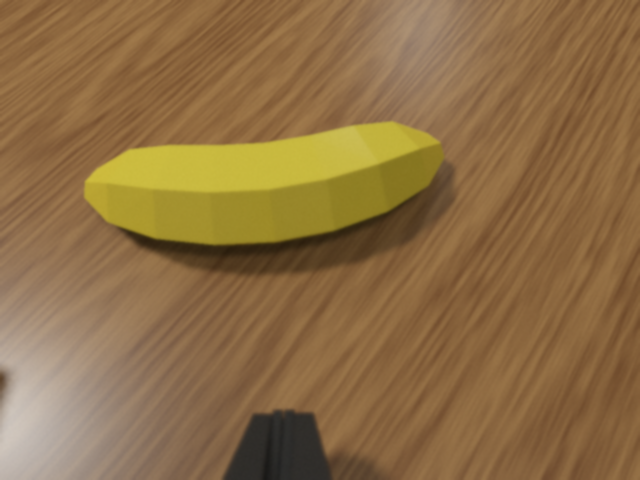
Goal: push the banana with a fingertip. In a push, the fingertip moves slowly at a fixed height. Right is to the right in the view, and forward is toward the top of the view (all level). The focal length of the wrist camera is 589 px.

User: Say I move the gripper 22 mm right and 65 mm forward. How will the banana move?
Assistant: It slides, and turns counterclockwise by about 15° (seen from above).

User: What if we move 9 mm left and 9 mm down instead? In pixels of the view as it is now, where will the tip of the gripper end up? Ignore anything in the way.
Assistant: [241, 453]

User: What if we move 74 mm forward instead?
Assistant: [294, 140]
